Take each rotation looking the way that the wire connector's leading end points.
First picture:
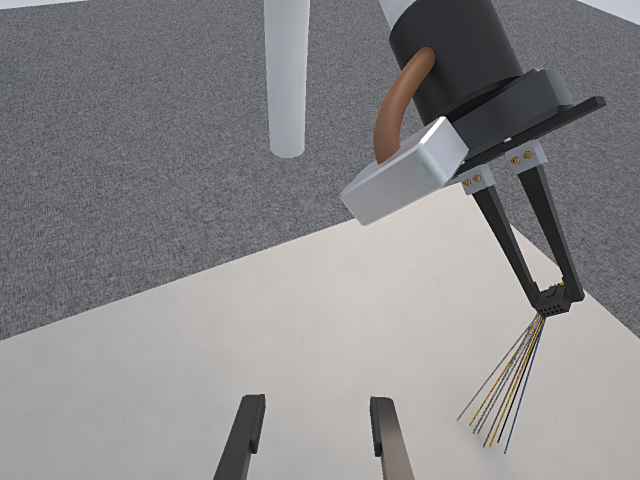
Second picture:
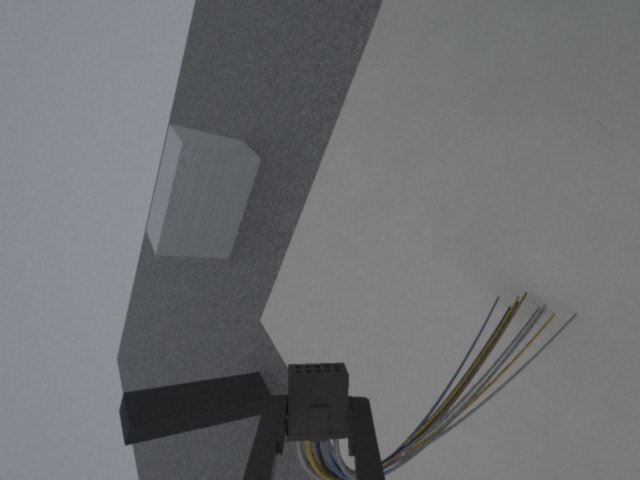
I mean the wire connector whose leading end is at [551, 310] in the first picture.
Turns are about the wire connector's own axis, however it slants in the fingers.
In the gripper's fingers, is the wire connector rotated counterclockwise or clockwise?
Clockwise

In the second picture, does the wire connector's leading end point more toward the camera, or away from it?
Toward
